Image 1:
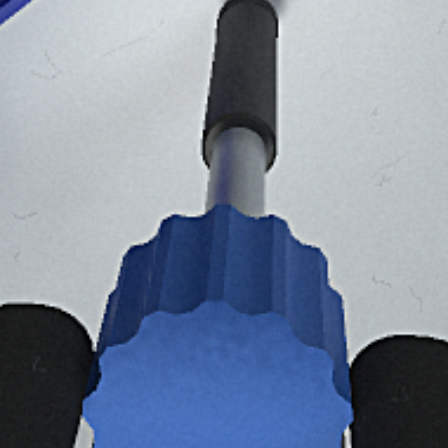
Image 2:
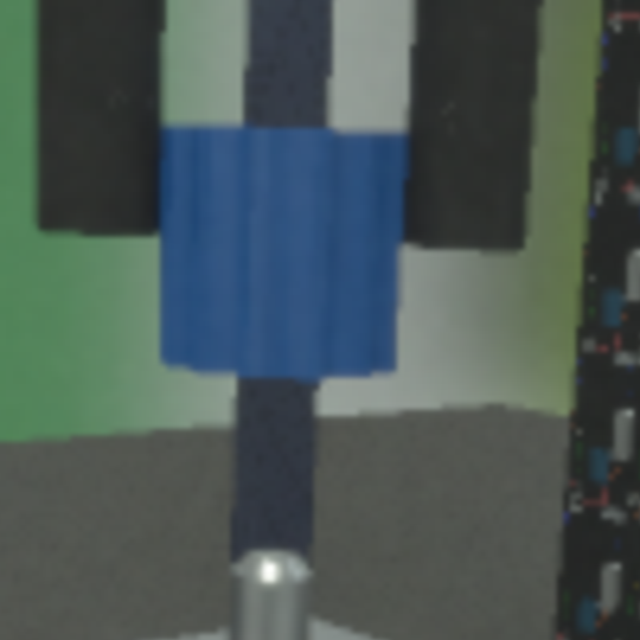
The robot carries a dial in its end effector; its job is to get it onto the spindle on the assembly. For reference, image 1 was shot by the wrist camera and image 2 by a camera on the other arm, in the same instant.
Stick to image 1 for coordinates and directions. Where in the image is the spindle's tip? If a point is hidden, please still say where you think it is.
(226, 322)
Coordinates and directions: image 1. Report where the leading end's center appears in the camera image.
(225, 314)
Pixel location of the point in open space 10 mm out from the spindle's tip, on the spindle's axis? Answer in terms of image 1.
(224, 361)
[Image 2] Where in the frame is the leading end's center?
(277, 364)
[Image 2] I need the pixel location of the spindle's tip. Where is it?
(271, 556)
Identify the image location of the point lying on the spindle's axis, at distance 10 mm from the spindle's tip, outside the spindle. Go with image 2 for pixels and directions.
(275, 457)
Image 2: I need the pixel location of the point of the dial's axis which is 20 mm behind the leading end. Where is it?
(284, 162)
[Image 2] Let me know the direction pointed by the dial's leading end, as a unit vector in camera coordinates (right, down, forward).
[-0.04, 0.96, 0.27]
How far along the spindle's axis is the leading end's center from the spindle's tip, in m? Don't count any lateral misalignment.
0.0180 m
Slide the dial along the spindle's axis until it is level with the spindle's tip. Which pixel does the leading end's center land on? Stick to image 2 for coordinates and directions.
(271, 536)
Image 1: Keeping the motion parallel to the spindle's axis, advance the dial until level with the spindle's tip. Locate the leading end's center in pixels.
(230, 247)
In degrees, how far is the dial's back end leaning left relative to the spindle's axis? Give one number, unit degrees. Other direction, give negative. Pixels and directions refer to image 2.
0
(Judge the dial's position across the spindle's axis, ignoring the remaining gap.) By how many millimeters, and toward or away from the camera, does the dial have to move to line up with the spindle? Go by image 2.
9.4 mm toward the camera.
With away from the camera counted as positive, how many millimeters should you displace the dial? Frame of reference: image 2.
-9.4 mm
